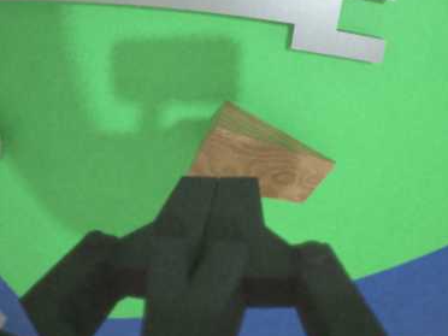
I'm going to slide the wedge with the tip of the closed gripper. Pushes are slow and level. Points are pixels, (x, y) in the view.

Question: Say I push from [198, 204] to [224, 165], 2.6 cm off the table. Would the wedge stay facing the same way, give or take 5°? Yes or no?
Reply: No
